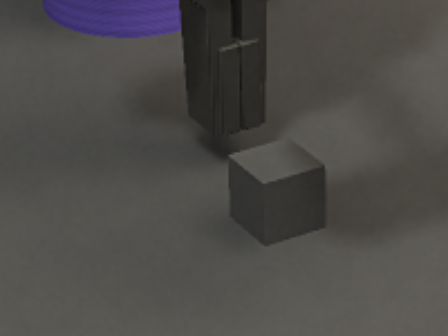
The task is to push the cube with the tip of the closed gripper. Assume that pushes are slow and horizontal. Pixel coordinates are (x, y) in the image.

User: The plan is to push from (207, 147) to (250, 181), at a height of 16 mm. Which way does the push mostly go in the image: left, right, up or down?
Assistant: right

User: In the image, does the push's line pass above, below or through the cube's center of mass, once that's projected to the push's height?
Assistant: Below it

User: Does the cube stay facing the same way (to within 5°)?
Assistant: No
